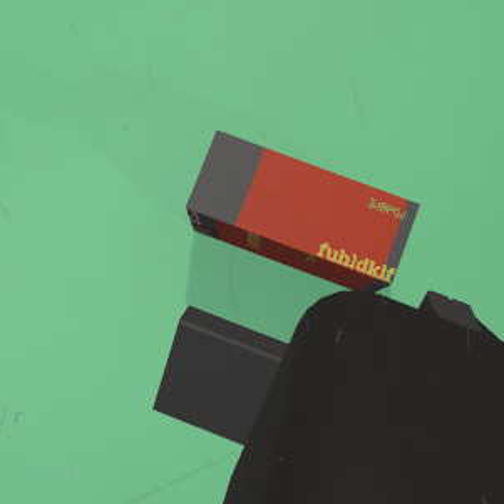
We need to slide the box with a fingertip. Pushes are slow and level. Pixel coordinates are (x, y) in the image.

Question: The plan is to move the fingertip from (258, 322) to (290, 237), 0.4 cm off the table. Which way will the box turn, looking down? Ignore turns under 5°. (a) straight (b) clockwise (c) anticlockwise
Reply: a
